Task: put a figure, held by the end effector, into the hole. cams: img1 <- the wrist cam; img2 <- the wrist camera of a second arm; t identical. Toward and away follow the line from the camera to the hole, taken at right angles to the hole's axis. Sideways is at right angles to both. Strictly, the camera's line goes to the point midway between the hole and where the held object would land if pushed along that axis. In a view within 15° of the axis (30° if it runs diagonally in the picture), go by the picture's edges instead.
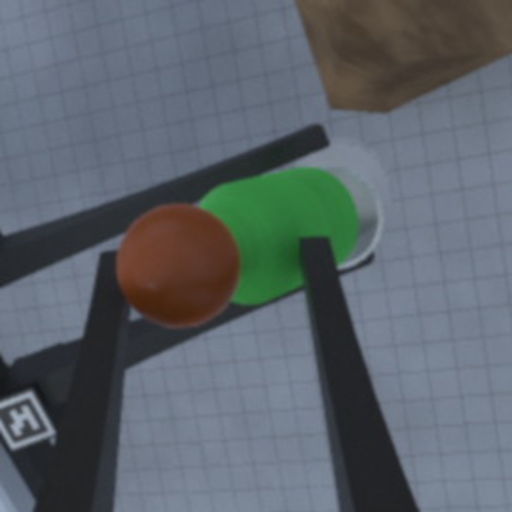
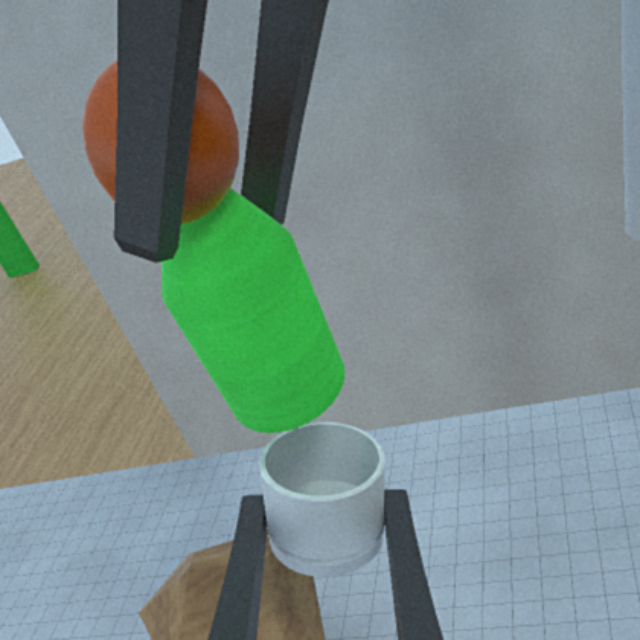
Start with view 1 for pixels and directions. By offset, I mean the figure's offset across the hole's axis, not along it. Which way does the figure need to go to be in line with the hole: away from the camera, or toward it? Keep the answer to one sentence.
It needs to go away from the camera.
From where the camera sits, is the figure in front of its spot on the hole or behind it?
in front
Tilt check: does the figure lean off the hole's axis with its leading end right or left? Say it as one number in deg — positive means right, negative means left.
19
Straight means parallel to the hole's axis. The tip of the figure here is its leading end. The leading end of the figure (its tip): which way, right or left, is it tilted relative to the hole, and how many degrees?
Right, 19°
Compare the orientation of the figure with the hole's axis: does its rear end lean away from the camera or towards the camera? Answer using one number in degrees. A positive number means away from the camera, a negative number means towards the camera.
-3
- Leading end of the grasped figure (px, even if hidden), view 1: (308, 221)
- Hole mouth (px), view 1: (326, 218)
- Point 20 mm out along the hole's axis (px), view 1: (313, 248)
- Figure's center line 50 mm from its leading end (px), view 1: (191, 261)
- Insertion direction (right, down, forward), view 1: [0.25, -0.43, 0.87]
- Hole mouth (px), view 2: (322, 458)
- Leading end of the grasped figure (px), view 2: (288, 387)
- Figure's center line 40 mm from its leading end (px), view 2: (204, 224)
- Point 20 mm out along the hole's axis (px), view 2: (317, 383)
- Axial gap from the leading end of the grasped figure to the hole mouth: 18.6 mm
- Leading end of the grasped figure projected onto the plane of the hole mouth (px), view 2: (294, 456)
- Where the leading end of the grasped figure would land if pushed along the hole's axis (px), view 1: (320, 195)
